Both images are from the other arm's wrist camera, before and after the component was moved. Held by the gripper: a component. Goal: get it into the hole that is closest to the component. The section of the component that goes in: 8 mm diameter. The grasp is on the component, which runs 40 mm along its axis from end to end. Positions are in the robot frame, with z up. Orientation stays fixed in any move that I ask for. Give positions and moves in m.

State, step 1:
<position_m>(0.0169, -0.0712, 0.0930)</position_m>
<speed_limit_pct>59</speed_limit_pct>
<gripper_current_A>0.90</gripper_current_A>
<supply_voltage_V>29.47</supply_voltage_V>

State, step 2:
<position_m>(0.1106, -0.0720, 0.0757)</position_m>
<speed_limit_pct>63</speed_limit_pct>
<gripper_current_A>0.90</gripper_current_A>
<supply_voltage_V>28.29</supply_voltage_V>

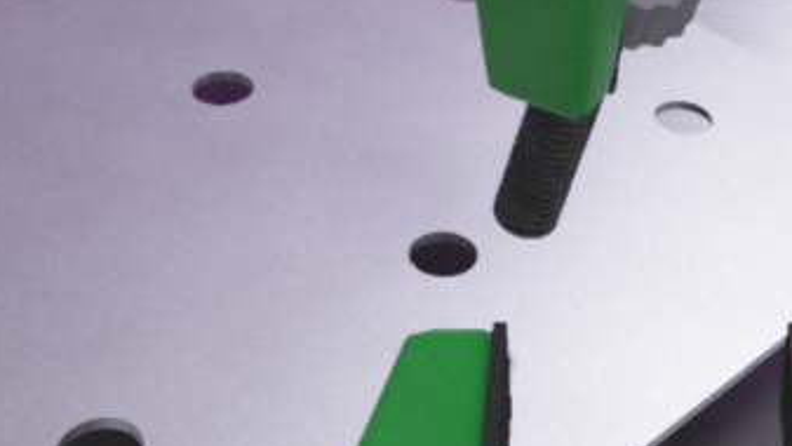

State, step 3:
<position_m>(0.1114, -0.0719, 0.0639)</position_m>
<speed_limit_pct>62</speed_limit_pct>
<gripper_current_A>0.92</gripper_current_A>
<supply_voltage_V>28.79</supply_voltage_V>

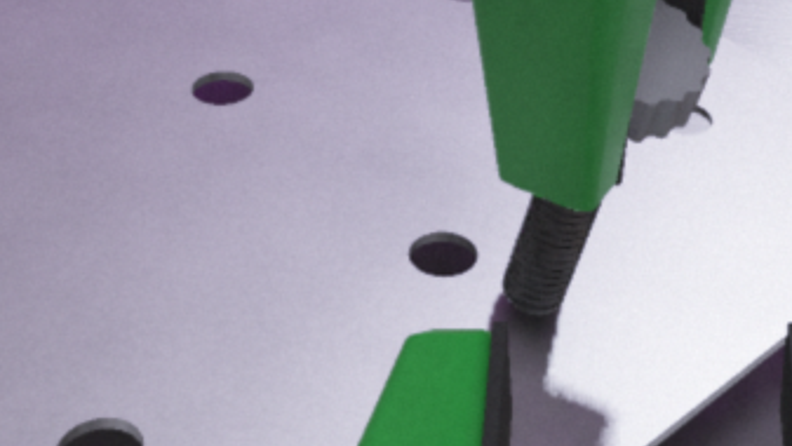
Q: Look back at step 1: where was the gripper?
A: (0.0169, -0.0712, 0.0930)
